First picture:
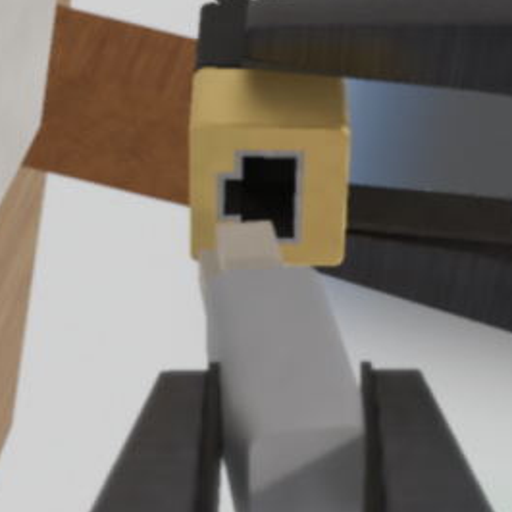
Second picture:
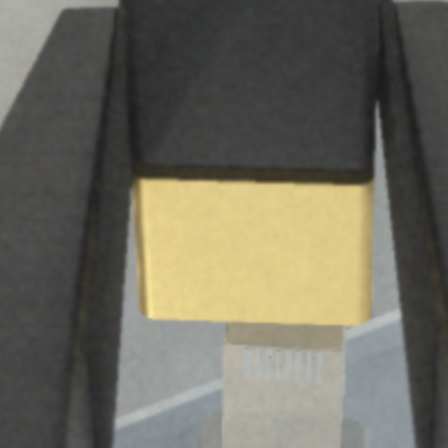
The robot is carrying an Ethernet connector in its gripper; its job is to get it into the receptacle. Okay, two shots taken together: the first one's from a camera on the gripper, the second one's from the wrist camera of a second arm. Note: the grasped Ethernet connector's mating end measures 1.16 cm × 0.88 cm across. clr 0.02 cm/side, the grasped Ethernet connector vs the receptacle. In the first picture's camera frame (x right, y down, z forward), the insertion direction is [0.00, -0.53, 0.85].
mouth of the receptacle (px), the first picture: (268,197)
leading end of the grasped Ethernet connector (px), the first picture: (243,263)
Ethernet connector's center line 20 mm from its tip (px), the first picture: (269,356)
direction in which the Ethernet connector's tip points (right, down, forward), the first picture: [-0.15, -0.50, 0.85]
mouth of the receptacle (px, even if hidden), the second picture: (261,248)
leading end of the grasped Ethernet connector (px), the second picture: (286,325)
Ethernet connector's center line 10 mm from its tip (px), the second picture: (283,410)
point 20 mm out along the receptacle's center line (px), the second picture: (263,404)
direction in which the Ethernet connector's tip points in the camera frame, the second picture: [0.02, -0.94, -0.35]
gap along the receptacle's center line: 12 mm
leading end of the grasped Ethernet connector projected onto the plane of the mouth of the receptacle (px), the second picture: (285,226)
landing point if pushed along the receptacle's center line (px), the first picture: (244,211)
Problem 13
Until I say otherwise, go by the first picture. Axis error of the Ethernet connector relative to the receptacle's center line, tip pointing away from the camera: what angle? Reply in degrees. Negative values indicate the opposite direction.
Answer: 1
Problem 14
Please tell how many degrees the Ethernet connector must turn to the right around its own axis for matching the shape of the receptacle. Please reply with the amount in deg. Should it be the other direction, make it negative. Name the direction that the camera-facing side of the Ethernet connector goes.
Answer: 1
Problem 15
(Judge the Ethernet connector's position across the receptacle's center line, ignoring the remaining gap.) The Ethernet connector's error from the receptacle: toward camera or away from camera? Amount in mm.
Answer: Away from camera, 2 mm.
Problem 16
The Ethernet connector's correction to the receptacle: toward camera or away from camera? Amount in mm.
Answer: Toward camera, 2 mm.
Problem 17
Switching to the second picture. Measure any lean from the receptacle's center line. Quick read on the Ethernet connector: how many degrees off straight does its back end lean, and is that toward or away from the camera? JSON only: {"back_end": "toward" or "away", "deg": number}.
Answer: {"back_end": "toward", "deg": 9}
